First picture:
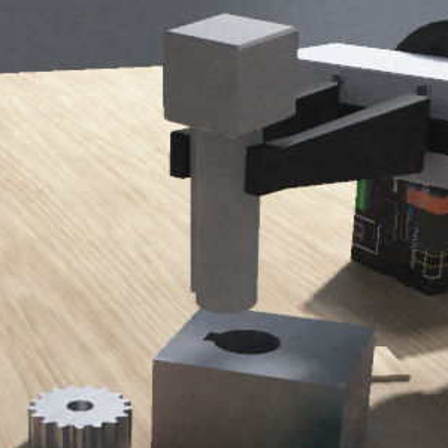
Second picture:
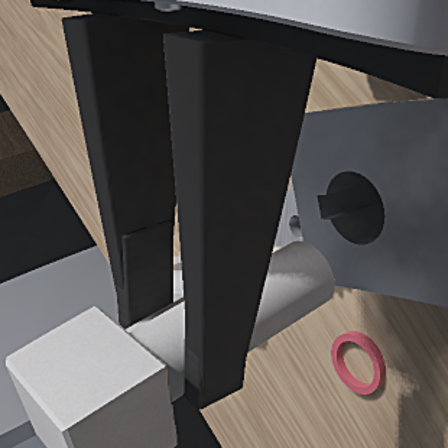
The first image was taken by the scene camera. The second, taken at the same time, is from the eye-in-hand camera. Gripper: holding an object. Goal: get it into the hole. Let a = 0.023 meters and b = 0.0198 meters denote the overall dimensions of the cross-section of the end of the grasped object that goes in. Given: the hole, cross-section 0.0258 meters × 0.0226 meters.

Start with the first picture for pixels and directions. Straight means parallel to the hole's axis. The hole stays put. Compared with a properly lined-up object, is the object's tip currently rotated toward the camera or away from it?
The tip is rotated 5.9° away from the camera.
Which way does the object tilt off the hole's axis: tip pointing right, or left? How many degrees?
1.4° right
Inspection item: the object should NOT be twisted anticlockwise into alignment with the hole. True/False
False
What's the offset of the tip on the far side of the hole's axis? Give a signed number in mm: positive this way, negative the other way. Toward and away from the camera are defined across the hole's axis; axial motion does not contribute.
-13.4
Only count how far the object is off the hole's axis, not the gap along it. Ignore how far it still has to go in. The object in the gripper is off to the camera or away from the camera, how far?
To the camera, 13.4 mm.
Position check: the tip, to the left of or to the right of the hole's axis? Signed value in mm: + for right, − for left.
-7.5
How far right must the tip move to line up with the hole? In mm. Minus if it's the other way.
7.5
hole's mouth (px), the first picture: (247, 341)
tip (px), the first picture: (226, 300)
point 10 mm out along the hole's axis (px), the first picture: (248, 313)
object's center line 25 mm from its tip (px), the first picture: (227, 227)
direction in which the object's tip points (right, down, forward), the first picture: [0.02, 0.86, 0.51]
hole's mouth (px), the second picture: (354, 208)
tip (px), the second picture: (308, 272)
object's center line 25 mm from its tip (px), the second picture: (244, 310)
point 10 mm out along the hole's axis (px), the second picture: (331, 215)
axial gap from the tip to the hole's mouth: 19.2 mm
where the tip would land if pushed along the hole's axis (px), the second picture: (351, 255)
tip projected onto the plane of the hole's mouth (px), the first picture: (223, 355)
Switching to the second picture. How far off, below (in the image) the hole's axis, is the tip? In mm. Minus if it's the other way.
12.9
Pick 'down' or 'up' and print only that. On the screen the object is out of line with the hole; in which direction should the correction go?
up
